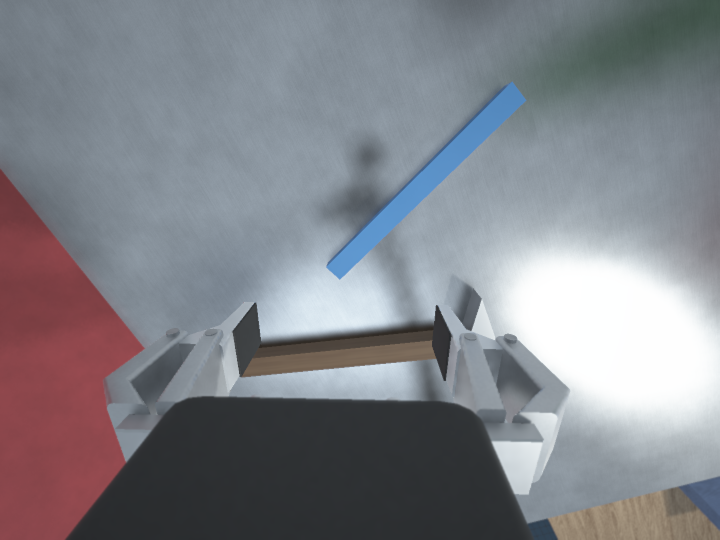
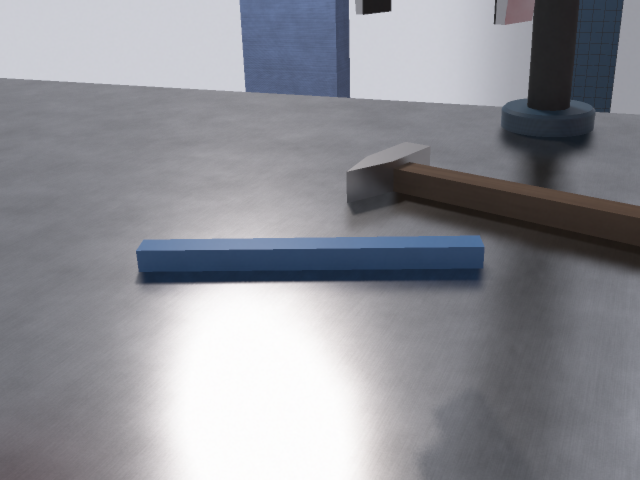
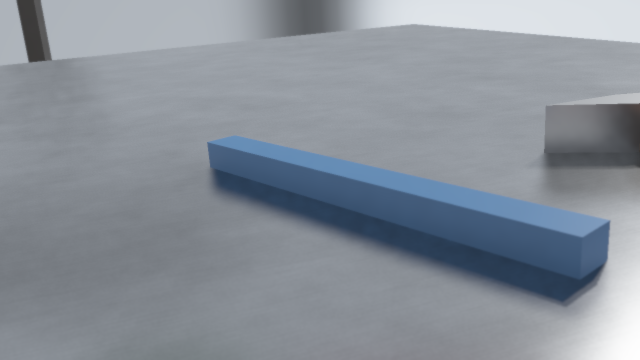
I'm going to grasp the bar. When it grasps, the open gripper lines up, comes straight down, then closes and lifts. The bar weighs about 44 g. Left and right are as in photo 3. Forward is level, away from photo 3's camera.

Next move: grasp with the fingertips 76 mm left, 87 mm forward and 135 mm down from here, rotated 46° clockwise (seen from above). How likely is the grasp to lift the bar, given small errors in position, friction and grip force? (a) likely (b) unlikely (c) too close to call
a
